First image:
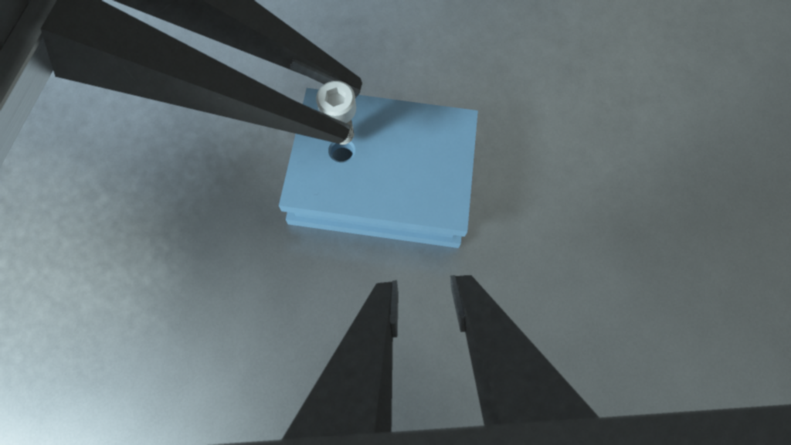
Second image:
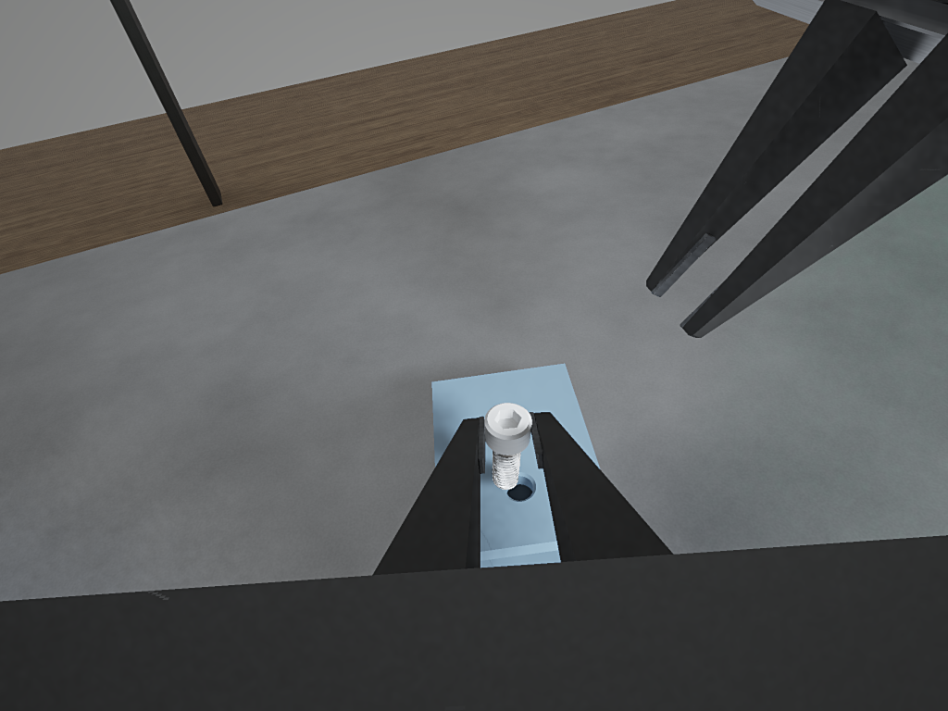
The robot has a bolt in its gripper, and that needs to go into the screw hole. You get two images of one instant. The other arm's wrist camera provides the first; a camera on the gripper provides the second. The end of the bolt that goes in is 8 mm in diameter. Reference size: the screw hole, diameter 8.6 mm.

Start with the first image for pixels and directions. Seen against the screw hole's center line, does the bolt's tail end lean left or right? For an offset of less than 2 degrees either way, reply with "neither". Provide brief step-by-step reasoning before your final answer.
Lower end at (343, 135)
20 mm back along its center line: (337, 109)
If it were straight, that would be at (339, 104)
The difference has a component of 2.6 px left
At about 3.0 px/mm, that's 2.6 / 3.0 = 0.9 mm
Its tail end leans asin(0.9 / 20) = 3° that way, so its lower end points right
So: Left
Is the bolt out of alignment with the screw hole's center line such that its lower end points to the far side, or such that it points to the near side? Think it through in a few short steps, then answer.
Lower end at (343, 135)
20 mm back along its center line: (337, 109)
If it were straight, that would be at (339, 104)
The difference has a component of 4.0 px to the near side
At about 2.56 px/mm, that's 4.0 / 2.56 = 1.6 mm
Its tail end leans asin(1.6 / 20) = 5° that way, so its lower end points to the far side
So: Far side
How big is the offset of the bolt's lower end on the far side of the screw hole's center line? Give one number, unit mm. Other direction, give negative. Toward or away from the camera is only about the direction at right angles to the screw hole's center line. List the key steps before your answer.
The first image: lower end at (343, 135), screw hole at (341, 150)
The second image: lower end at (505, 478), screw hole at (519, 486)
Let g be the gap along the axis, d the offset away from the first image's camera, and s the offset to the right in the first image
s ≈ 1.4 mm
In the first image it looks 5.5 mm out along the axis: 0.48 g + 0.88 d - 0.01 s = 5.5
In the second image it looks 2.5 mm out along the axis: 0.53 g - 0.31 d + 0.79 s = 2.5
Solving: g = 4.8 mm, d = 3.7 mm
So: 3.7
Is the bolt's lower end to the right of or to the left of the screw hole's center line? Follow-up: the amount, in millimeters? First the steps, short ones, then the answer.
Lower end at (343, 135), screw hole at (341, 150)
Gap along the axis ≈ 4.7 mm
Pushed straight in, it lands at (344, 141)
Its miss has a component of 3.7 px right
Scale that way ≈ 2.63 px/mm
Offset = 3.7 / 2.63 = 1.4 mm
So: Right, 1.4 mm
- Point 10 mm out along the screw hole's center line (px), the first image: (339, 137)
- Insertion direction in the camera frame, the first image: [-0.03, 0.35, 0.94]
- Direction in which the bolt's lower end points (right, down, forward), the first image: [0.00, 0.27, 0.96]
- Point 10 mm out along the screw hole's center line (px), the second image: (517, 467)
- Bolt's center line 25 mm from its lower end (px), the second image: (507, 426)
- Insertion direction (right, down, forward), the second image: [0.11, 0.73, 0.67]
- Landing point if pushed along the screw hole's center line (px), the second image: (506, 487)
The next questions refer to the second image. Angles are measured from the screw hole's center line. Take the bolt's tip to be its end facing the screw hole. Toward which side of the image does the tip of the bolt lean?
Left
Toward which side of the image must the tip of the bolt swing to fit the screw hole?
Right
